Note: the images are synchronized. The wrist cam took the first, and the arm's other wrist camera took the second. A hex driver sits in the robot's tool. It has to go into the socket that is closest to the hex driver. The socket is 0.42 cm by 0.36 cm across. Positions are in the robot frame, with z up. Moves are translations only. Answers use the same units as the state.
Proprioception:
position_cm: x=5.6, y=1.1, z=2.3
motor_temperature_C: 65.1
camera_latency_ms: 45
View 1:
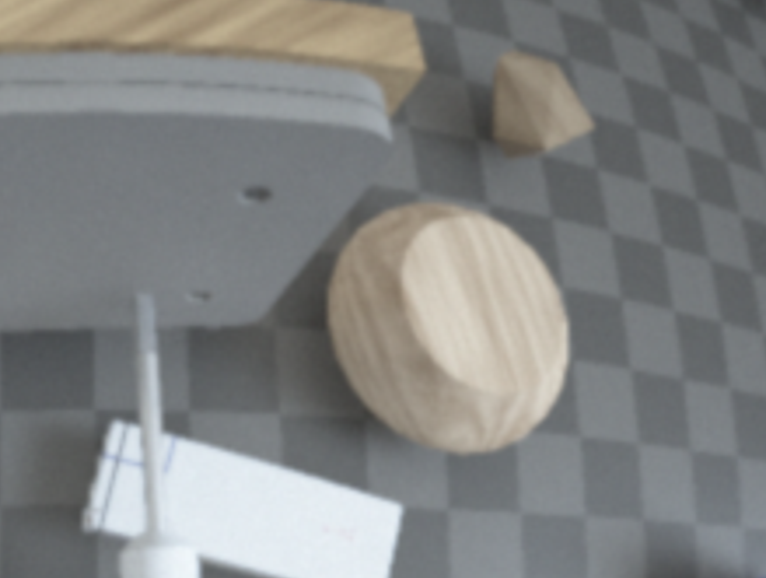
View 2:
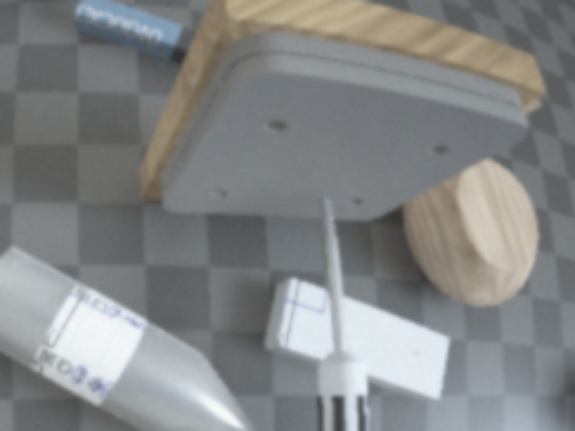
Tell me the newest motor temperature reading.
65.1 C
